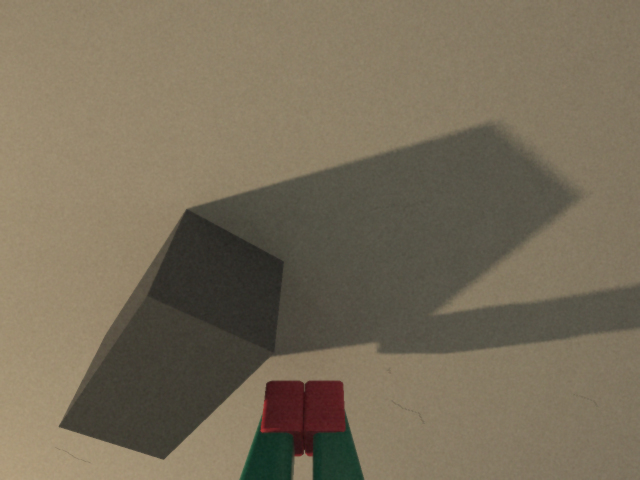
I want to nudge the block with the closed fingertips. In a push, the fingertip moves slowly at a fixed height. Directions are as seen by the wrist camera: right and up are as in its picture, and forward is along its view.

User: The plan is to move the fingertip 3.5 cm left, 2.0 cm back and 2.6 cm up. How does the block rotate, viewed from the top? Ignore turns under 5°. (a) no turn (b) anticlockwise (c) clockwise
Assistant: b

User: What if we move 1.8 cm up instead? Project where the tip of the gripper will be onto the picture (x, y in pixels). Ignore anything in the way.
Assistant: [305, 329]

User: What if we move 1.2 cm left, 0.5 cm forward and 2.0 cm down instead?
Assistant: [263, 454]

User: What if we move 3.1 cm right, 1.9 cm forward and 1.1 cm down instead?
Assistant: [402, 406]
